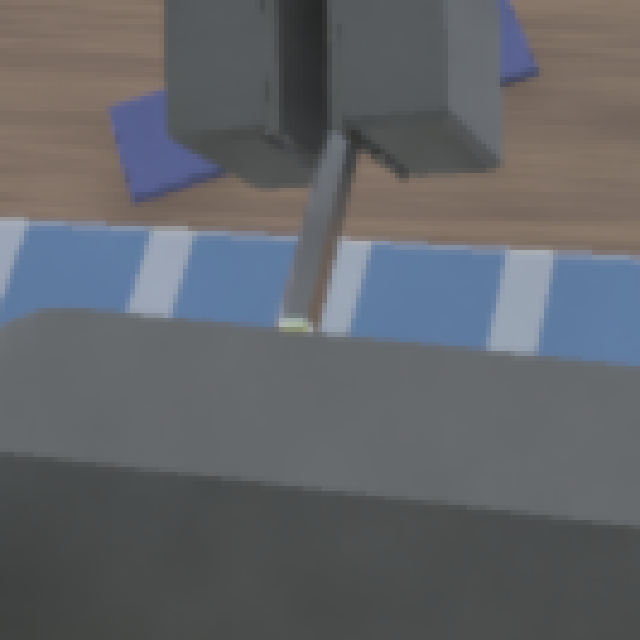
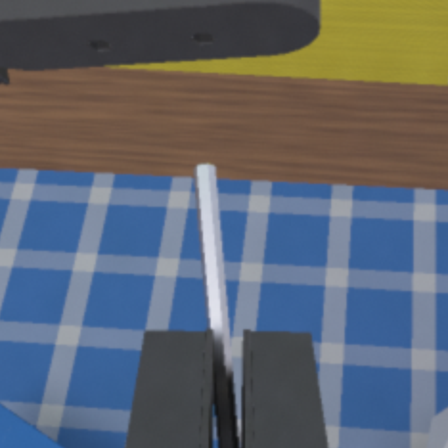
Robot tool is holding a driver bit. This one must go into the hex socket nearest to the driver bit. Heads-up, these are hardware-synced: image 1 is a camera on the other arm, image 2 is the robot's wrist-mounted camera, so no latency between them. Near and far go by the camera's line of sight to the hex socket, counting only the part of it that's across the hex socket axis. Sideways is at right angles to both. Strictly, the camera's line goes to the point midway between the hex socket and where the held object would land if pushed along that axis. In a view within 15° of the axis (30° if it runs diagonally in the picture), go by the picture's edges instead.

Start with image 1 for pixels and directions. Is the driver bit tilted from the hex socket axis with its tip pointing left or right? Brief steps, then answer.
Tip at (294, 338)
30 mm back along its center line: (339, 153)
If it were straight, that would be at (373, 156)
The difference has a component of 32.8 px left
At about 11.93 px/mm, that's 32.8 / 11.93 = 2.7 mm
Its rear end leans asin(2.7 / 30) = 5° that way, so its tip points right
So: right

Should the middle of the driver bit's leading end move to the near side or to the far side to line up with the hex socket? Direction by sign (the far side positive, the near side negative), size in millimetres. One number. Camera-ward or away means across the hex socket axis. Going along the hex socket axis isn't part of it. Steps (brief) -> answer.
Image 1: tip at (294, 338), hex socket at (225, 452)
Image 2: tip at (203, 166), hex socket at (203, 39)
Let g be the gap along the axis, d the offset away from image 1's camera, and s the offset to the right in image 1
s ≈ 1.2 mm
In image 1 it looks 9.5 mm out along the axis: 0.61 g - 0.79 d + 0.01 s = 9.5
In image 2 it looks 17.4 mm out along the axis: 0.91 g + 0.34 d + 0.23 s = 17.4
Solving: g = 18.1 mm, d = 2.0 mm
So: -2.0
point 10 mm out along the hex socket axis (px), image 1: (262, 370)
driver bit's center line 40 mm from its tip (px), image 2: (227, 431)
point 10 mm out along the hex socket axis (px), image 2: (203, 106)
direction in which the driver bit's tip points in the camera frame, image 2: [-0.09, -1.00, 0.01]
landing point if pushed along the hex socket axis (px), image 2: (204, 45)
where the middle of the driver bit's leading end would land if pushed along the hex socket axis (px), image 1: (232, 482)
